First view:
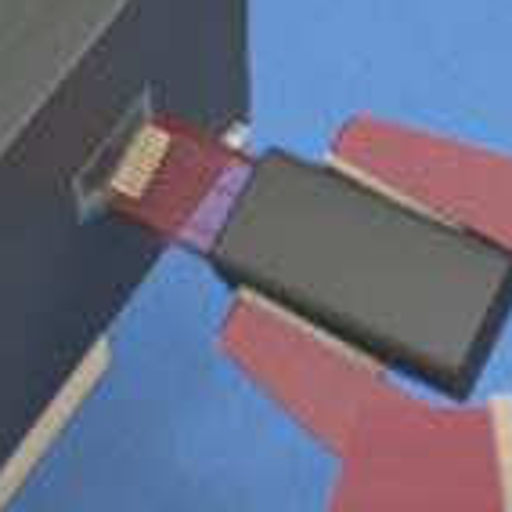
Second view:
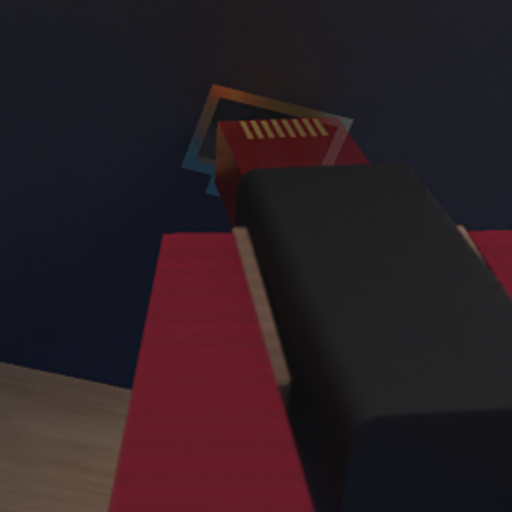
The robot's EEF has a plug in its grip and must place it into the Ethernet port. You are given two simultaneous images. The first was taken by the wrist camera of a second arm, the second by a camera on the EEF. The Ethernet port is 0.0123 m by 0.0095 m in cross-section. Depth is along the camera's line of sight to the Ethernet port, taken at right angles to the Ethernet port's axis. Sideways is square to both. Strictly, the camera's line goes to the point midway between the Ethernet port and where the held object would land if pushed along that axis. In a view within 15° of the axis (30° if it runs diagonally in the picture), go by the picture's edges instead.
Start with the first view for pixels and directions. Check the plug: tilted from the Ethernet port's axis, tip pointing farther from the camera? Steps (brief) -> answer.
If it were straight, the plug would be seen about 70° from end-on
It's seen about 68° from end-on
Its tail end leans 70 - 68 = 2° closer to the camera, so its tip points farther from the camera
=> Yes
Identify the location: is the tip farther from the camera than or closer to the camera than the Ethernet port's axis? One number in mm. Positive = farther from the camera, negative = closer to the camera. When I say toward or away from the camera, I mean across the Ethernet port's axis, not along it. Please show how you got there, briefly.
The first view: tip at [131, 162], Ethernet port at [113, 157]
The second view: tip at [274, 148], Ethernet port at [266, 143]
Let g be the gap along the axis, d the offset away from the first view's camera, and s the offset downward in the first view
s ≈ -0.4 mm
In the first view it looks 2.0 mm out along the axis: 0.94 g + 0.35 d = 2.0
In the second view it looks 0.7 mm out along the axis: 0.53 g + 0.83 d - 0.19 s = 0.7
Solving: g = 2.4 mm, d = -0.8 mm
=> -0.8
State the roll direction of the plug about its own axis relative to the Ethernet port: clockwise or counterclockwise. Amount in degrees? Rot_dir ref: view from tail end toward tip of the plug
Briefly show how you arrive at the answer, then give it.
Across its tip, its midline runs from [105, 207] to [156, 117]
Matched to the Ethernet port, that would run from [103, 201] to [158, 124]
So it's rolled about 16° counterclockwise
=> 16° counterclockwise
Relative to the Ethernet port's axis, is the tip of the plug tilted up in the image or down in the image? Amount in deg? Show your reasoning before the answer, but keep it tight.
Tip at [131, 162]
30 mm back along its center line: [367, 273]
If it were straight, that would be at [362, 289]
The difference has a component of 16.0 px up in the image
At about 9.4 px/mm, that's 16.0 / 9.4 = 1.7 mm
Its tail end leans asin(1.7 / 30) = 3° that way, so its tip points down in the image
=> 3° down
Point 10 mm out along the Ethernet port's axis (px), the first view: [188, 198]
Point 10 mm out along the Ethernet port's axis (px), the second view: [287, 198]
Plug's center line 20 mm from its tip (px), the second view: [338, 265]
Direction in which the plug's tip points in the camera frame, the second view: [-0.07, -0.38, 0.92]
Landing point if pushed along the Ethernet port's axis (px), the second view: [269, 136]
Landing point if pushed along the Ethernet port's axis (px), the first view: [113, 152]
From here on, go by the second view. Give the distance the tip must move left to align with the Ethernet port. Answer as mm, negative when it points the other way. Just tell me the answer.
0.6
